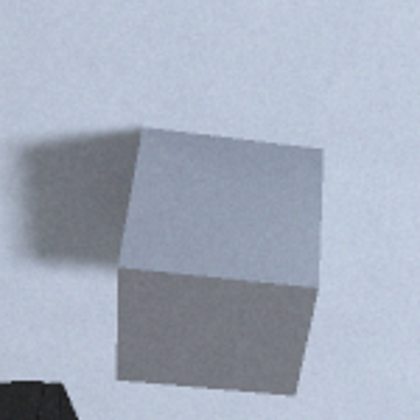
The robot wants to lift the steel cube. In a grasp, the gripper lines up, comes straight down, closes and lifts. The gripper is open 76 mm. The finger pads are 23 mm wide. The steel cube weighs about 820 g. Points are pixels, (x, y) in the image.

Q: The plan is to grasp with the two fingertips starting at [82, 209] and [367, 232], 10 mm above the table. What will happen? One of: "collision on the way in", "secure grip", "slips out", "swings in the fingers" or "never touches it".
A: secure grip
